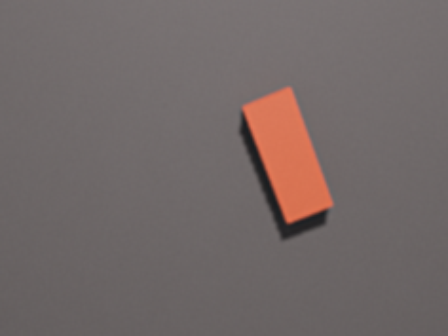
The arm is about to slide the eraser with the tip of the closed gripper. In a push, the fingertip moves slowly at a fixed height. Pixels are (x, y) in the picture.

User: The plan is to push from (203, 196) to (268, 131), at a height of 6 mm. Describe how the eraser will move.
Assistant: It slides, and turns clockwise by about 25° (seen from above).
